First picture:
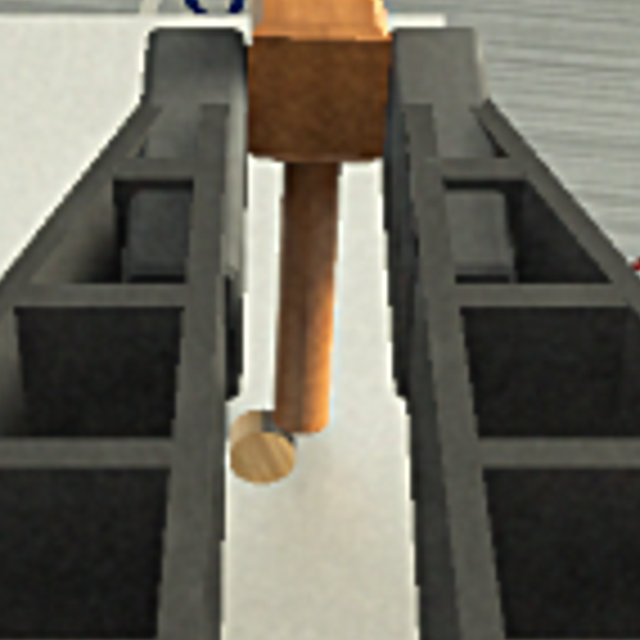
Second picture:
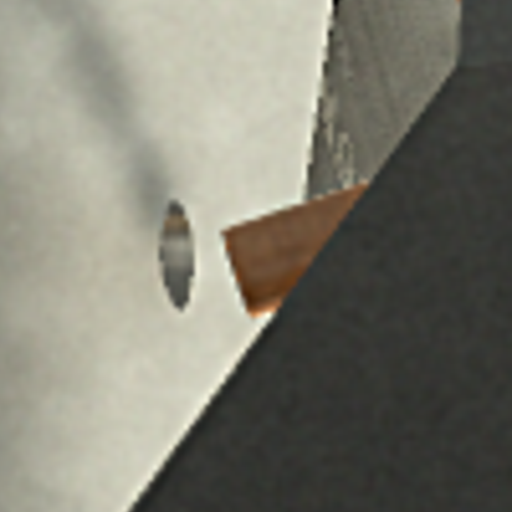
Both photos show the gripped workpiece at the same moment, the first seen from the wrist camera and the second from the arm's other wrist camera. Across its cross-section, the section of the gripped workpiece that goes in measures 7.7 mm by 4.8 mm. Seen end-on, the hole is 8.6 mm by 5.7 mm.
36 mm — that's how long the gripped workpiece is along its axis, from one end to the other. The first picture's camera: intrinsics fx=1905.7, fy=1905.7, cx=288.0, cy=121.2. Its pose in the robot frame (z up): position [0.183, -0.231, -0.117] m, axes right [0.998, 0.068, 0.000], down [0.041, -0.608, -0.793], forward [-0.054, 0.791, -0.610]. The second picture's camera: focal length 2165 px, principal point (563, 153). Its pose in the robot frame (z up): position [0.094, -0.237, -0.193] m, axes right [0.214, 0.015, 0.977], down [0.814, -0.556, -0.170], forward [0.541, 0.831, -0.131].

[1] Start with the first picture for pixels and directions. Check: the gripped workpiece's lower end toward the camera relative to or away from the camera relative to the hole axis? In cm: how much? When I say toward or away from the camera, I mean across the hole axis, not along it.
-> away, 0.10 cm
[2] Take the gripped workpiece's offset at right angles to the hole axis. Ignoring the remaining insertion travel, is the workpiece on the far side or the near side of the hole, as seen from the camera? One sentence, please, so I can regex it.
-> It is on the far side.
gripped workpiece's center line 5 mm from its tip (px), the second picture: (303, 250)
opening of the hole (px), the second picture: (177, 255)
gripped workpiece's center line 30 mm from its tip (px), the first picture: (315, 78)
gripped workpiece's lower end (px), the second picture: (234, 274)
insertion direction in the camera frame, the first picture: [0.00, 0.79, 0.61]
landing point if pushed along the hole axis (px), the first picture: (300, 437)
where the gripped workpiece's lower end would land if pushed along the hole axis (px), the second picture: (194, 281)
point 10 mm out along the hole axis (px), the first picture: (261, 362)
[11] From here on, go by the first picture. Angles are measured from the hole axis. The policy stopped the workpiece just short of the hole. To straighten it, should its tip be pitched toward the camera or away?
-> Its tip should be pitched away from the camera.
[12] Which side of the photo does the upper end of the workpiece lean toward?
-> The right.
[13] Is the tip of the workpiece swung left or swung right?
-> It's swung left.
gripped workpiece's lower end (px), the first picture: (300, 413)
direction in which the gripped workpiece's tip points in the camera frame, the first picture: [-0.04, 0.94, 0.34]
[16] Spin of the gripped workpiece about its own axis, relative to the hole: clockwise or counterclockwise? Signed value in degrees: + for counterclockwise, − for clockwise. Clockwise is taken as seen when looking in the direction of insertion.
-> 0
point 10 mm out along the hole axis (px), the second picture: (319, 231)
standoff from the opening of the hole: 0.28 cm
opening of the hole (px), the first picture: (262, 445)
